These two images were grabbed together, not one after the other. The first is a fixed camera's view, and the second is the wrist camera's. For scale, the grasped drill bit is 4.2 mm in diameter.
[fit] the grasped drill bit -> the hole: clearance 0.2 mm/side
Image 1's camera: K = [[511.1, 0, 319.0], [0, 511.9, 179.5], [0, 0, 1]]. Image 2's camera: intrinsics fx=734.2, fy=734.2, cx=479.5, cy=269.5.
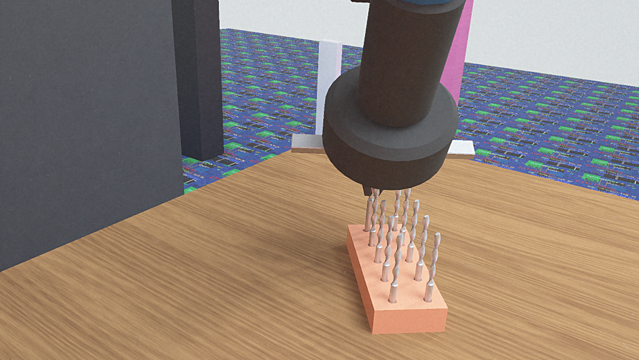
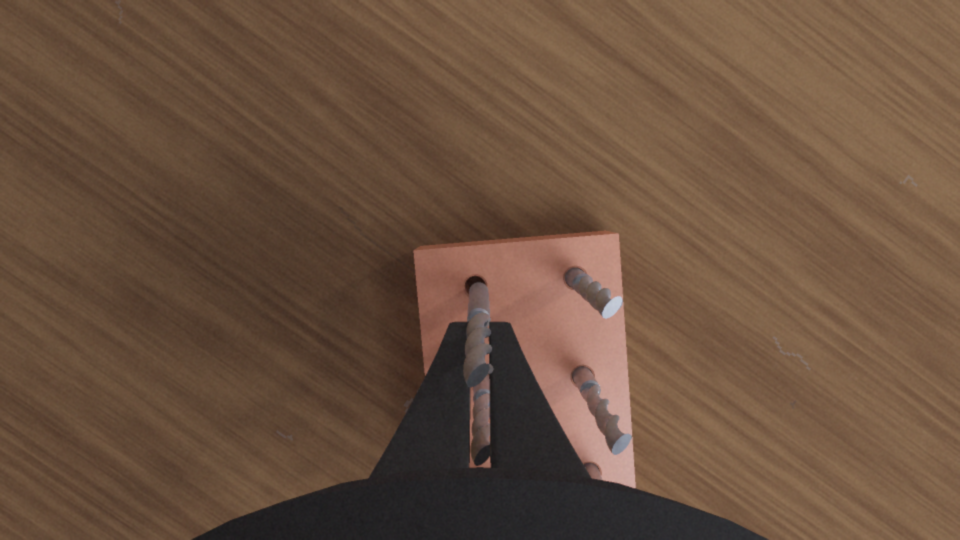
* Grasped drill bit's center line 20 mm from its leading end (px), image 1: (369, 207)
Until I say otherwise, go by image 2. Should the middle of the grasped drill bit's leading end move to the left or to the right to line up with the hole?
Left
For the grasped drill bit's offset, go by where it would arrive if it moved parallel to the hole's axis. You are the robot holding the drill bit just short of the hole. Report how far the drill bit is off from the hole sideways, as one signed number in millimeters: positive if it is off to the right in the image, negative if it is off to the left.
+0.8 mm
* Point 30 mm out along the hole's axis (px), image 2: (473, 305)
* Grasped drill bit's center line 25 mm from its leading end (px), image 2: (478, 317)
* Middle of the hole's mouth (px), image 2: (475, 286)
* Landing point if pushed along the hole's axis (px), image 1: (367, 230)
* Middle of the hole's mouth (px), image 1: (365, 230)
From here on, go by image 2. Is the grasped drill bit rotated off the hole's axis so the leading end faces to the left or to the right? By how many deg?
0 degrees
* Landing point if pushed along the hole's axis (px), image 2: (478, 291)
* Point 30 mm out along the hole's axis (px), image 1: (369, 193)
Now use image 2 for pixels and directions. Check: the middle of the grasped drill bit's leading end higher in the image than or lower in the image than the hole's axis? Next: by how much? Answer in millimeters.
1.1 mm lower
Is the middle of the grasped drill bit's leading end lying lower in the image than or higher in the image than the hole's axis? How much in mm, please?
1.1 mm lower
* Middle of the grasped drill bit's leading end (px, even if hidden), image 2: (478, 291)
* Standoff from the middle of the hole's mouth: 0.3 mm
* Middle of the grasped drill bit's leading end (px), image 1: (367, 230)
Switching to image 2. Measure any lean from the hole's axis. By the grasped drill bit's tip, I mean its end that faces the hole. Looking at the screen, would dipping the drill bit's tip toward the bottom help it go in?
Yes
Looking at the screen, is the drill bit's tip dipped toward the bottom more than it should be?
No
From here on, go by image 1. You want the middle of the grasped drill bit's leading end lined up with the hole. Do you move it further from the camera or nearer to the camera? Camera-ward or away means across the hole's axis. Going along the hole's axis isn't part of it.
Further
